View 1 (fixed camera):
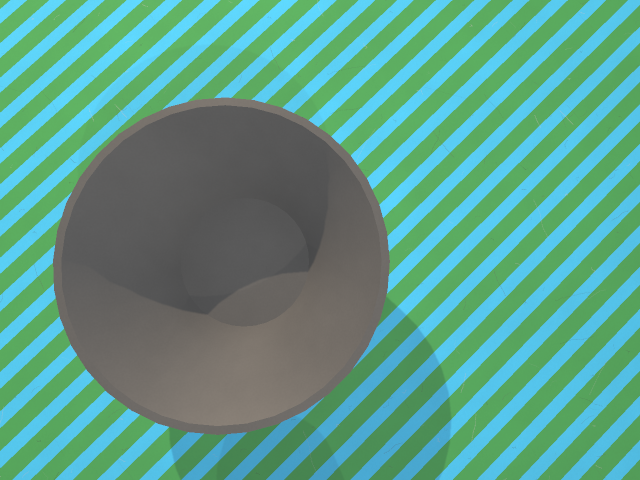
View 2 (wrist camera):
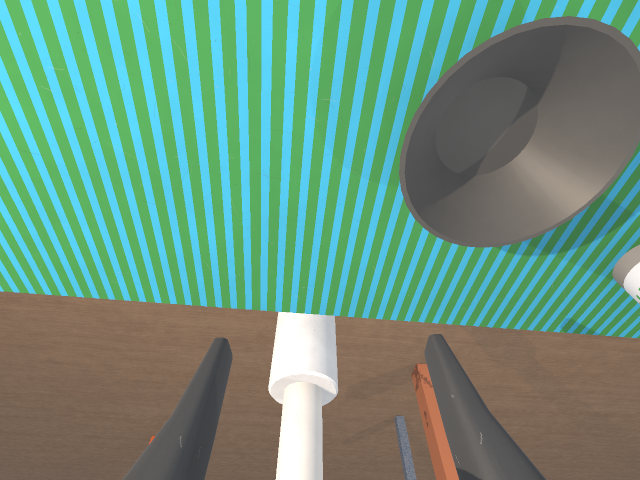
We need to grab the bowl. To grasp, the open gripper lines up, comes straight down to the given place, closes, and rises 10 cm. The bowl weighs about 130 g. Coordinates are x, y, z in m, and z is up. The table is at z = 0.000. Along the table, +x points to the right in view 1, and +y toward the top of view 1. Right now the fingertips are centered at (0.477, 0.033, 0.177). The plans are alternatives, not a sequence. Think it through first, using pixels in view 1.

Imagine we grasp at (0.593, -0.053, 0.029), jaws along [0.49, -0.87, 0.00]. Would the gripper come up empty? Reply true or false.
Open fingertips: (232, 250) and (299, 371)
Their height above the table: 0.029 m
Way in: a finger hits the bowl at (312, 387).
Answer: true

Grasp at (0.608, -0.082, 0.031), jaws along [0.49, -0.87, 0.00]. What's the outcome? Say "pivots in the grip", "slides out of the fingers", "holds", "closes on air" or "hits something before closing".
Open fingertips: (261, 309) and (329, 434)
Their height above the table: 0.031 m
Way in: clear.
The fingers overlap it by 0.020 m from their tips.
Width at the pads: 0.017 m
Once gripped, the pads press on it about 15° from head-on.
Weight: about 130 g
Center of mass: (237, 261), 0.063 m horizontally from the middle of where it's gripped
That's more twist than the pads can resist.
Answer: pivots in the grip
